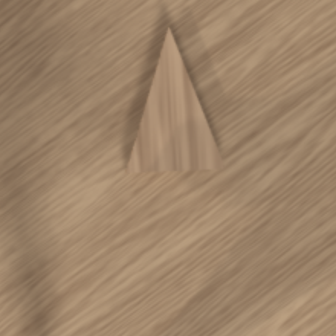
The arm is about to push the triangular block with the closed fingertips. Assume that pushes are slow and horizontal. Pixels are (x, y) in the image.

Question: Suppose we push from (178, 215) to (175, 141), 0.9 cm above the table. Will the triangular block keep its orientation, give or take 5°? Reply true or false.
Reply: true
